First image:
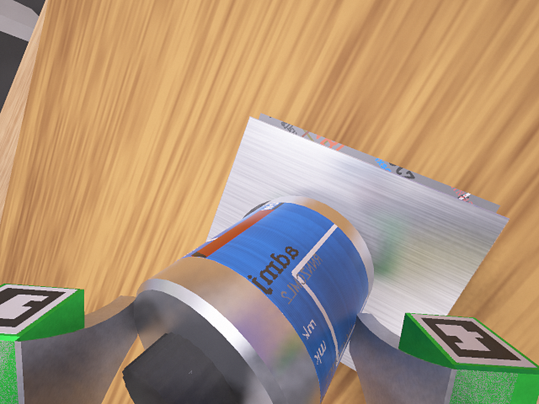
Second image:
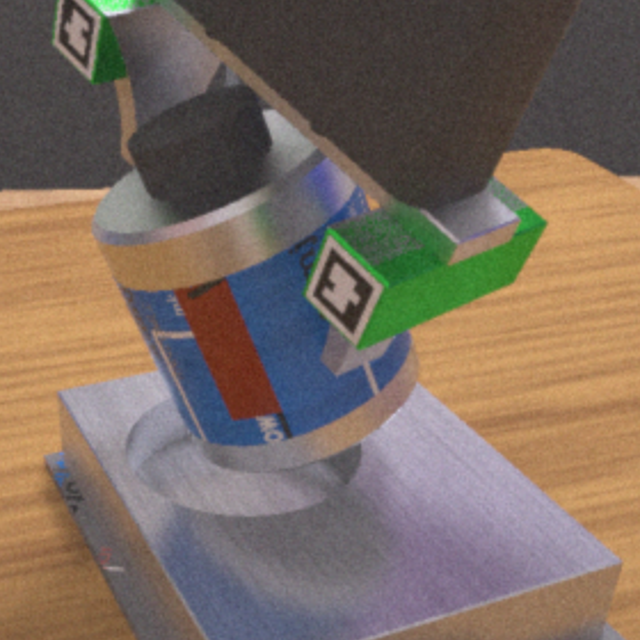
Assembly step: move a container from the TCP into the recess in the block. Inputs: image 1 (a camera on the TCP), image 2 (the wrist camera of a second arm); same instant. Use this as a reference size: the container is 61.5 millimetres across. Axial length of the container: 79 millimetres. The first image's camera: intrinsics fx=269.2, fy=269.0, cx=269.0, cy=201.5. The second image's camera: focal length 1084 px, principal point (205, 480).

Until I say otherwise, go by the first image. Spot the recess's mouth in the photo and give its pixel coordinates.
(285, 257)

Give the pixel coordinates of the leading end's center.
(306, 256)

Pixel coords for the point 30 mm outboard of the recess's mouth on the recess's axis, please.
(267, 279)

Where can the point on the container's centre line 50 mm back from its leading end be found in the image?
(236, 335)

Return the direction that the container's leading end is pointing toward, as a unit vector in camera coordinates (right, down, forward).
[0.55, -0.36, 0.75]

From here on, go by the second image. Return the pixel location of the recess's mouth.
(243, 444)

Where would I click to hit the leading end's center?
(306, 402)

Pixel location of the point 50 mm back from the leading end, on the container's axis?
(236, 231)

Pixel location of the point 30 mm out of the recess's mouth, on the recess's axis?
(246, 346)

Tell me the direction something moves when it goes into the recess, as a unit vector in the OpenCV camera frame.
[0.00, 0.81, 0.58]

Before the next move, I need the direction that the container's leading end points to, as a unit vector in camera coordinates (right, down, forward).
[0.38, 0.76, 0.53]

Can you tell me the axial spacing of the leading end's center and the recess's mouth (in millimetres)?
16.5 mm

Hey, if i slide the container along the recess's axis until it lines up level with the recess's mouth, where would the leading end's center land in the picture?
(302, 454)

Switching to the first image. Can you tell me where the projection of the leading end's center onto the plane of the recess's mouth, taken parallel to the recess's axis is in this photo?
(312, 246)

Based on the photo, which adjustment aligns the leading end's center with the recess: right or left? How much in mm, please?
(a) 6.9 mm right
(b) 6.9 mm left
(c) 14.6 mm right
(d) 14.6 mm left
d

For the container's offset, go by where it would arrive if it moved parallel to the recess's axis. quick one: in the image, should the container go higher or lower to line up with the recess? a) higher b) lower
b

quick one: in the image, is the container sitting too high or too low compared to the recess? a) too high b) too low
a

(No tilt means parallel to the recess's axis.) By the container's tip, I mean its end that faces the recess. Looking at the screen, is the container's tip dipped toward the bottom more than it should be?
No

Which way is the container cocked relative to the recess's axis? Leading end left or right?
Right

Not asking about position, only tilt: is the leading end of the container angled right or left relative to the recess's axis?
Right

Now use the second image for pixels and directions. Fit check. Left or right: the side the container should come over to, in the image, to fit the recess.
Left

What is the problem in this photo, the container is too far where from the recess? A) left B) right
B
